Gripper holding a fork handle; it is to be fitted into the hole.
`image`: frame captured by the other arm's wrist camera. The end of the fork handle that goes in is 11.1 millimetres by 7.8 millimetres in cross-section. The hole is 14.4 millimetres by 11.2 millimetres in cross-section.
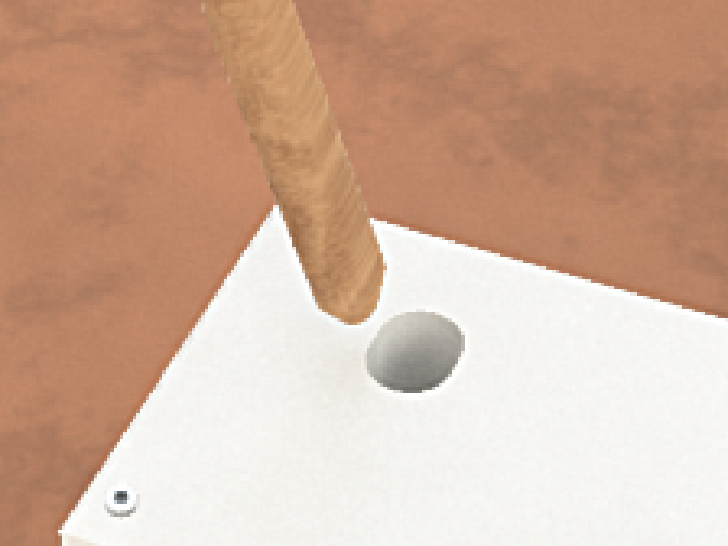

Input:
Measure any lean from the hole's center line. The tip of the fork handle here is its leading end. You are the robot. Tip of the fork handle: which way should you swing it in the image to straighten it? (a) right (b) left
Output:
b

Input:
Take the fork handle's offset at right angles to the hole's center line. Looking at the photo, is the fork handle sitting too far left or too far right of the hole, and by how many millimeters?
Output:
Too far left, 7 mm

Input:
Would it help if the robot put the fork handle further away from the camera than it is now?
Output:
No

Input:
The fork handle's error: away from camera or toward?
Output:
Away from the camera.
